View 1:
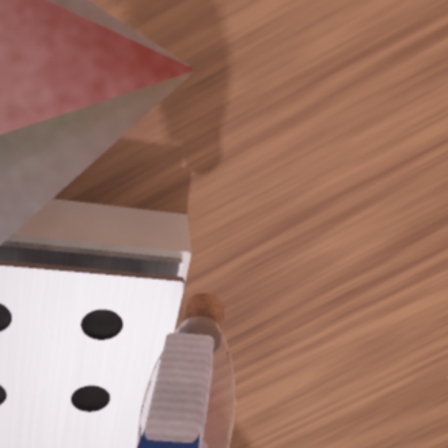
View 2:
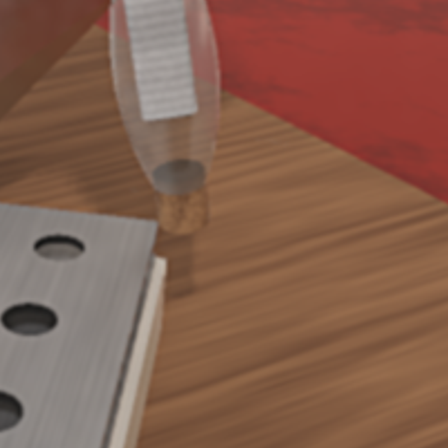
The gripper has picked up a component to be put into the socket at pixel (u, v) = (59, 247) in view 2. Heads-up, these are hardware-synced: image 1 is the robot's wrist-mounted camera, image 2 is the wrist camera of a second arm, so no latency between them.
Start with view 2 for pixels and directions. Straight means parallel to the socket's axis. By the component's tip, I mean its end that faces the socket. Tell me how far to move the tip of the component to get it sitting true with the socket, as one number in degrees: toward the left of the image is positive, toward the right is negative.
11°

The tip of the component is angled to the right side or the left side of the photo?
It is angled to the right side.

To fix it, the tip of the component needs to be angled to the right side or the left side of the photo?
It needs to be angled to the left side.

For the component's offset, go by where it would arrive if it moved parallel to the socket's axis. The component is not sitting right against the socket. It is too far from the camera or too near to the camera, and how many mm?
Too far from the camera, by 5.9 mm.

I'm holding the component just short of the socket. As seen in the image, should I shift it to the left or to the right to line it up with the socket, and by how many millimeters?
To the left, 19.3 mm

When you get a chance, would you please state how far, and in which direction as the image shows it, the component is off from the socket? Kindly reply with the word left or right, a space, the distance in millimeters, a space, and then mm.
right 19.3 mm
